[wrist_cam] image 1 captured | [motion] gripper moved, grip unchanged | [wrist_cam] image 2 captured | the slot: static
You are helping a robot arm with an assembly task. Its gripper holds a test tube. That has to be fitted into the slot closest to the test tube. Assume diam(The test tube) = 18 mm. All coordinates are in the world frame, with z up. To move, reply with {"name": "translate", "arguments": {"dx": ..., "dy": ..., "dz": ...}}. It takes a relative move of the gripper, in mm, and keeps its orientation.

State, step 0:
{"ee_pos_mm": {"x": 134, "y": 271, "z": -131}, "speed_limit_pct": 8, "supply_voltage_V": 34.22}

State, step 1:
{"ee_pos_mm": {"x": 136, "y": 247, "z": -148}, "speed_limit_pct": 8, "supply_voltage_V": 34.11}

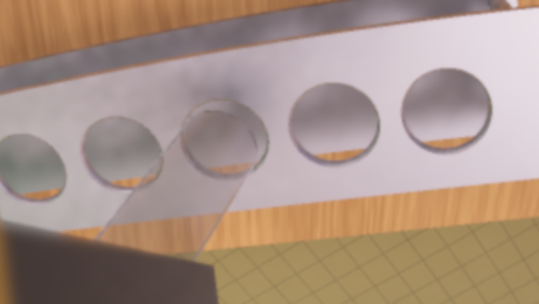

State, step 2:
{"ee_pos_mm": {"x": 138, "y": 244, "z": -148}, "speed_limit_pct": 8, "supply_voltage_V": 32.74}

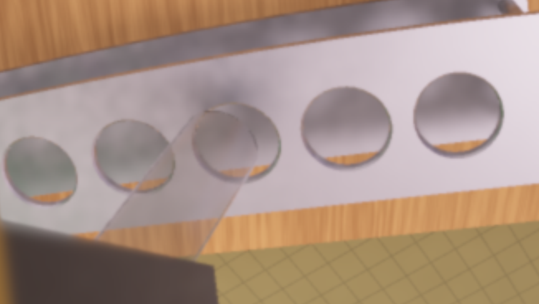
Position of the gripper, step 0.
{"x": 134, "y": 271, "z": -131}
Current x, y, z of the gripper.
{"x": 138, "y": 244, "z": -148}
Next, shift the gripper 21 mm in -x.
{"name": "translate", "arguments": {"dx": -21, "dy": 0, "dz": 0}}
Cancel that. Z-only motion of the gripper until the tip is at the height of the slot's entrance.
{"name": "translate", "arguments": {"dx": 0, "dy": 0, "dz": -13}}
